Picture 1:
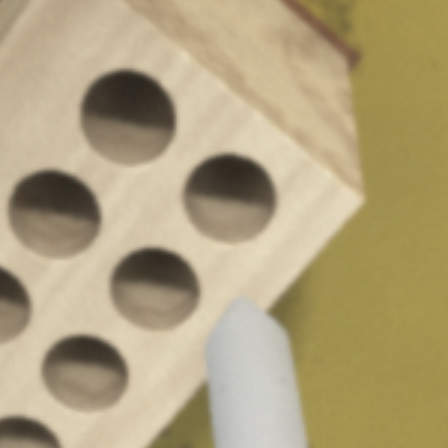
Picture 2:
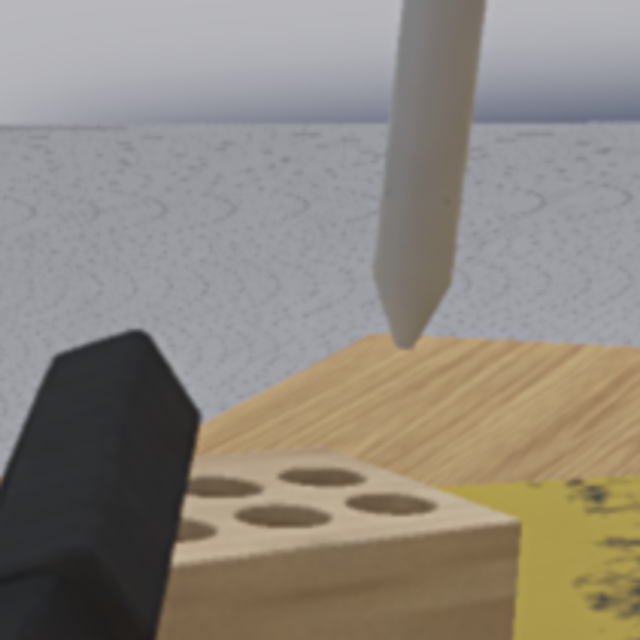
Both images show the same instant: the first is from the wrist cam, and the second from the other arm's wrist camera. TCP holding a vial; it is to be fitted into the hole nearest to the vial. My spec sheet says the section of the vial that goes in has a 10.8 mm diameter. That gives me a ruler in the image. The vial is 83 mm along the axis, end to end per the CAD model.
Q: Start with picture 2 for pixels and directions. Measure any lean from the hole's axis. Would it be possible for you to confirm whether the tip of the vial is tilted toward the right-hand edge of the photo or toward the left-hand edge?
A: It is tilted toward the left-hand edge.
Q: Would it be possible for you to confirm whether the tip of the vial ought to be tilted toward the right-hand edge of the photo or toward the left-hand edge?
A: It ought to be tilted toward the right-hand edge.
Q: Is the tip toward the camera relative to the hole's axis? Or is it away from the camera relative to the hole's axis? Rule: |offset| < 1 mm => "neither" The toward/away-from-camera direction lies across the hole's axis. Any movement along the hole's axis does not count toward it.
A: Toward
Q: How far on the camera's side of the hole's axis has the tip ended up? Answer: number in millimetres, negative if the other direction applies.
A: 5.0
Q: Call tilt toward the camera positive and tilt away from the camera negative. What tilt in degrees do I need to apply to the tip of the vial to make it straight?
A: +11°
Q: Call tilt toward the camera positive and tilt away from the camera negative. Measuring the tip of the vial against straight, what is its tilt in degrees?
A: -11°
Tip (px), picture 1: (240, 304)
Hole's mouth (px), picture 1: (229, 201)
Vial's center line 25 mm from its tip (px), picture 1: (258, 426)
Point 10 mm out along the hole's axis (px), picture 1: (228, 229)
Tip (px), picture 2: (404, 346)
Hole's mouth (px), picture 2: (390, 503)
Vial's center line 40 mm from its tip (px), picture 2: (438, 57)
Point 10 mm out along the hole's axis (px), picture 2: (394, 433)
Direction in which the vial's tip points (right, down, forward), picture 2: [-0.13, 0.94, 0.31]
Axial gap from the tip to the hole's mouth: 23.2 mm
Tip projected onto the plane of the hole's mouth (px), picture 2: (393, 512)
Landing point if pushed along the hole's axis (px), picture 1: (242, 233)
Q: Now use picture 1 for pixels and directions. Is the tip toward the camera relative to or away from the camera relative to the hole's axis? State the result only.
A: Away
